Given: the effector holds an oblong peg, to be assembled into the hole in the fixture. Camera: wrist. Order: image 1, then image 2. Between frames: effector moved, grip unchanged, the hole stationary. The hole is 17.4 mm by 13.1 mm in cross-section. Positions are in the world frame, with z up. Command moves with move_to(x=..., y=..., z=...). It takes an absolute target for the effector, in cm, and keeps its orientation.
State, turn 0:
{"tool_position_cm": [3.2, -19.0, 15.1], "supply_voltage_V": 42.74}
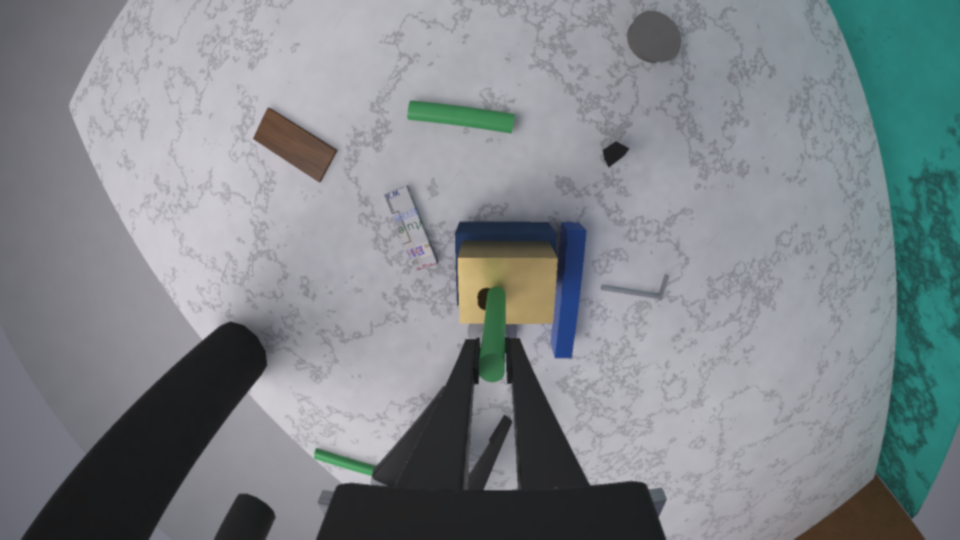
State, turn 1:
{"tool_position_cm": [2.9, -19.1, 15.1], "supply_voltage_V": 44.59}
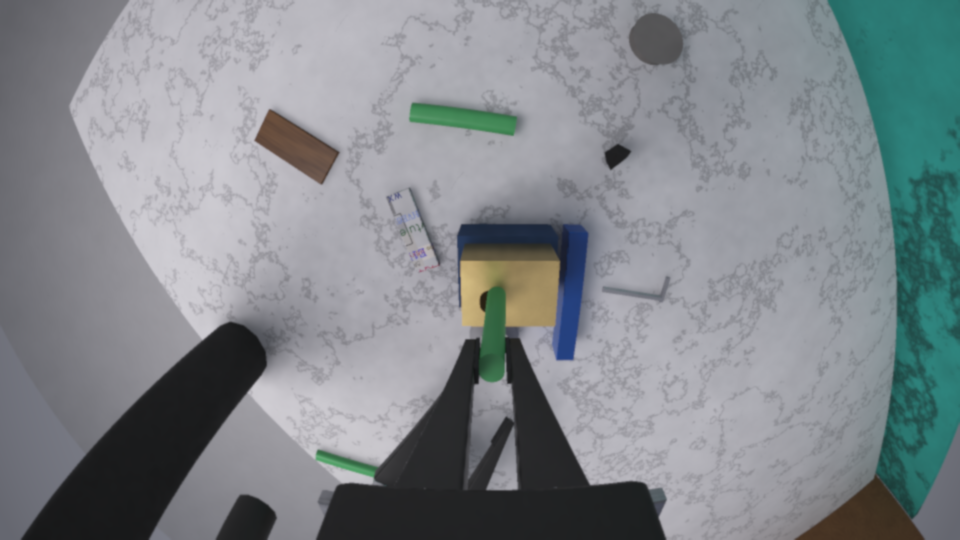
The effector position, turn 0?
[3.2, -19.0, 15.1]

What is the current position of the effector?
[2.9, -19.1, 15.1]

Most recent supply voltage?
44.59 V

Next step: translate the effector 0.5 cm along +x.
move_to(x=3.4, y=-19.1, z=15.1)
